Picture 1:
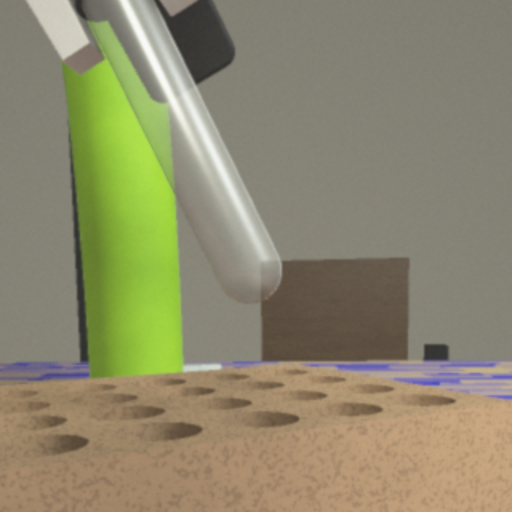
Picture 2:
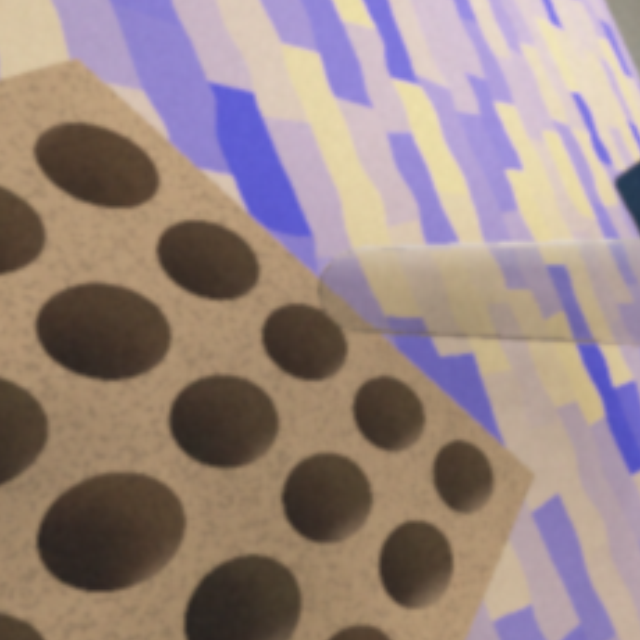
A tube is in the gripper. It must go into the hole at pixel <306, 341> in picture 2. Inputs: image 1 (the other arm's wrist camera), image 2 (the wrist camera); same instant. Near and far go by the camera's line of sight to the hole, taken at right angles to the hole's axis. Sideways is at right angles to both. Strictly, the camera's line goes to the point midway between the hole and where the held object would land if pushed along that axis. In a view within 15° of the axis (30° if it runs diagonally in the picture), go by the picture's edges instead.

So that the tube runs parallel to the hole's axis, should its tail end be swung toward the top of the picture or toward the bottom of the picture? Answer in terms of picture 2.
Up
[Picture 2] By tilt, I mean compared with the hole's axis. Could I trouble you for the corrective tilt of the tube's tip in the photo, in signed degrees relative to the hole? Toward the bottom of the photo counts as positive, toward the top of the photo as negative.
+23°
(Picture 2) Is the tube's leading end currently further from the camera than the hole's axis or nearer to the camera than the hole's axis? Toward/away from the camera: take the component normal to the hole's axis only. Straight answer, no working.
Nearer
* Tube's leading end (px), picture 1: (263, 299)
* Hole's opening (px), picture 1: (259, 418)
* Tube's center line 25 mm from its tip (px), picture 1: (216, 205)
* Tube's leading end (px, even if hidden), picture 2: (339, 289)
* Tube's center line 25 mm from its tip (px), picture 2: (439, 290)
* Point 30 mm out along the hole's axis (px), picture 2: (397, 281)
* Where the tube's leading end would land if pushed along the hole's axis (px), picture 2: (256, 346)
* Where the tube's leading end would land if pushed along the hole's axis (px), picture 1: (264, 410)
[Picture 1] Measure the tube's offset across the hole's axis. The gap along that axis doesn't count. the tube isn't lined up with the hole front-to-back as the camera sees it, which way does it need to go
forward, toward the camera
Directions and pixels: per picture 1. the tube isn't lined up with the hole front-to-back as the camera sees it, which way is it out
back, away from the camera
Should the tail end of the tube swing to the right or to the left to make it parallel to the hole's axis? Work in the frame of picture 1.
Right
